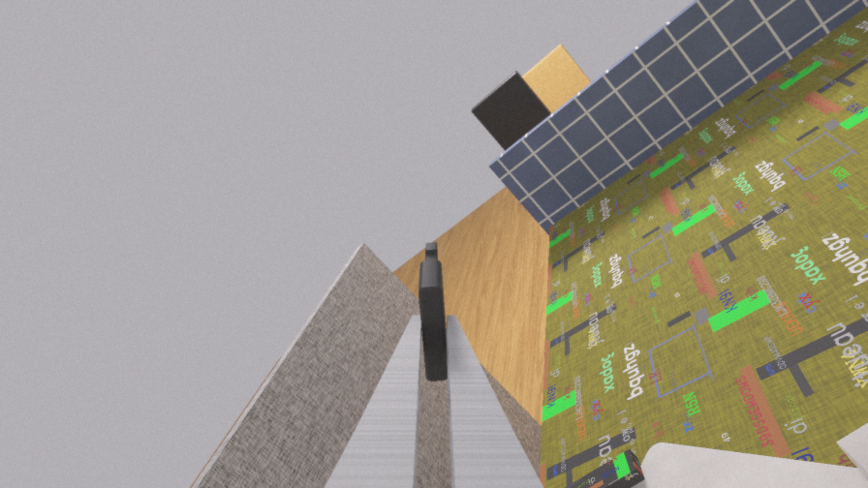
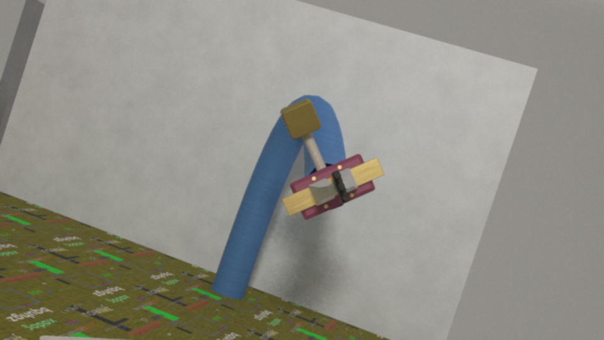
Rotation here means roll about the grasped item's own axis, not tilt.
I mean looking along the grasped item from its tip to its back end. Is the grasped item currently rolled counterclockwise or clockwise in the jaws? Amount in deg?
4.1° clockwise
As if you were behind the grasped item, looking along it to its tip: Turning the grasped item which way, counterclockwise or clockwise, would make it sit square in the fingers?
Clockwise
